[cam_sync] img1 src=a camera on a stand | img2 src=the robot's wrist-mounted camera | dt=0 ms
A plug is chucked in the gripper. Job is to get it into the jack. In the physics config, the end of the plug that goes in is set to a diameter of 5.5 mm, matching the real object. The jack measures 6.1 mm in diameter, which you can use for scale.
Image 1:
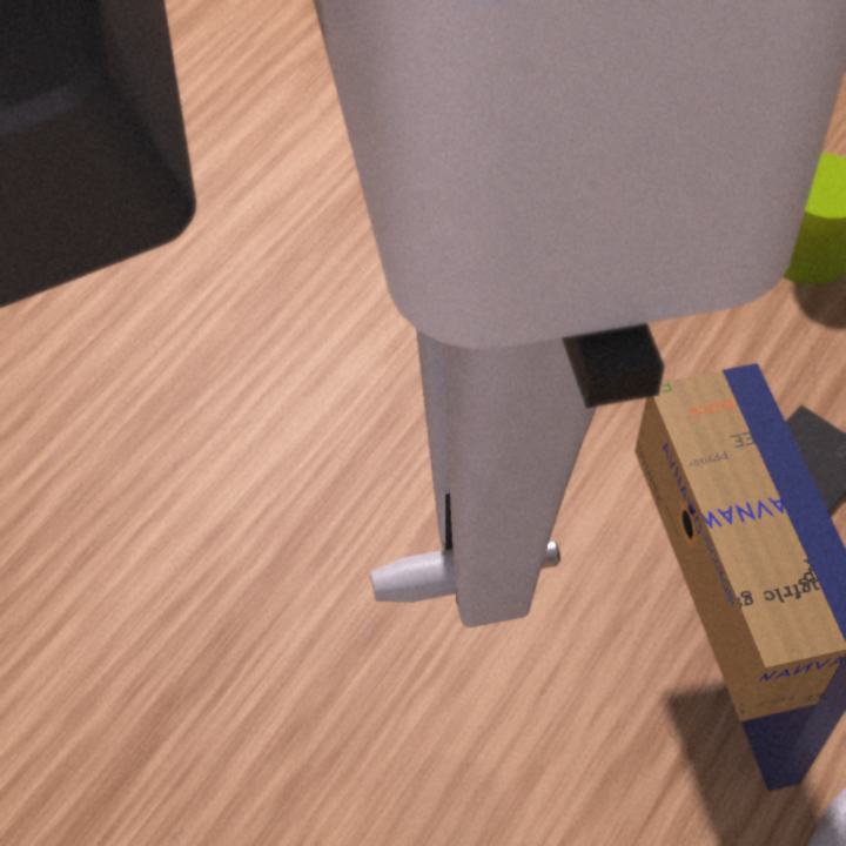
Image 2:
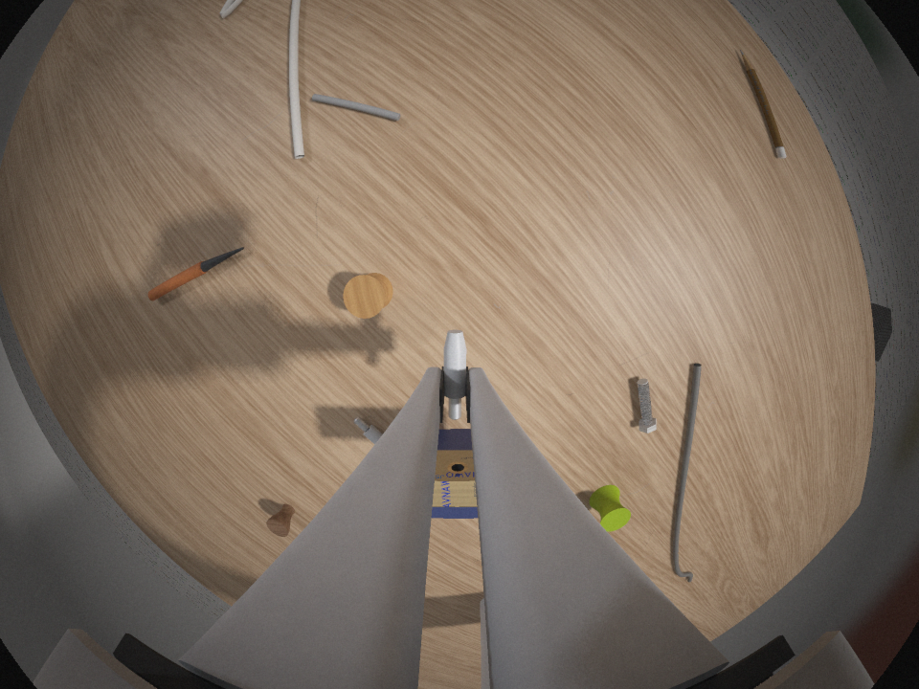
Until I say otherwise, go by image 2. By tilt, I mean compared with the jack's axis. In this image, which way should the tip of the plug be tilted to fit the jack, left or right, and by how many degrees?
Right, 2 degrees
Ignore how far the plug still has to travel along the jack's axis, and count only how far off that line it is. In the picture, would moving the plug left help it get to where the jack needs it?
No
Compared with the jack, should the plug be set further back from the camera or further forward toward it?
Further back
